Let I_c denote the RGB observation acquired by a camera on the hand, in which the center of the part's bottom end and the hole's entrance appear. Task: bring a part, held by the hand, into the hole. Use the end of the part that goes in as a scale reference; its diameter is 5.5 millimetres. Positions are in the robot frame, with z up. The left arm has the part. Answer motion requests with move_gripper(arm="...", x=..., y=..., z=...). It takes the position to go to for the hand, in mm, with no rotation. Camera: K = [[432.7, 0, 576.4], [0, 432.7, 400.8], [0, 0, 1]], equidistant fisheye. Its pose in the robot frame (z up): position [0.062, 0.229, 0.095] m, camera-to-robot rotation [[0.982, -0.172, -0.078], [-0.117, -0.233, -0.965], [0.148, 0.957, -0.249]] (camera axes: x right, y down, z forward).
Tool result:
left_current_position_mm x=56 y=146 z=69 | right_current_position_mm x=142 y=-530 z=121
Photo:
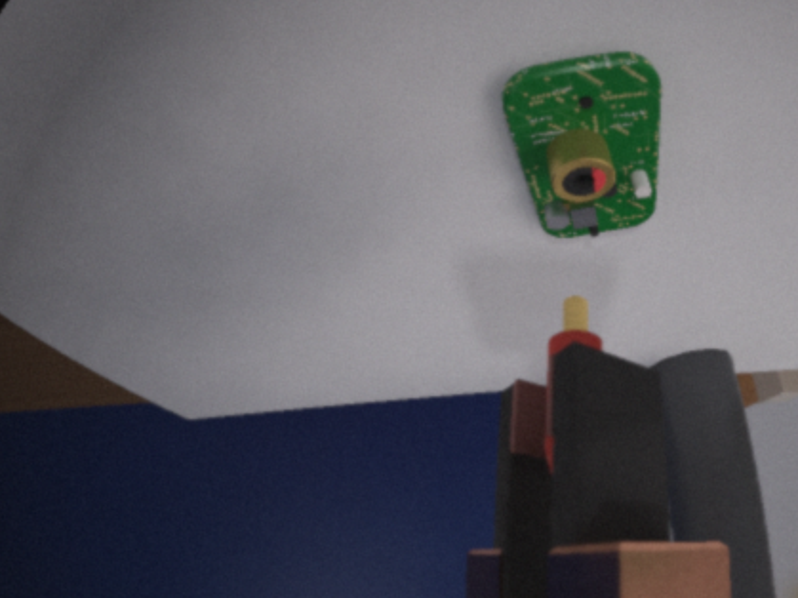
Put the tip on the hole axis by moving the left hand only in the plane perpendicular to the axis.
move_gripper(arm="left", x=63, y=148, z=69)
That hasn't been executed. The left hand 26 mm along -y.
move_gripper(arm="left", x=56, y=120, z=69)
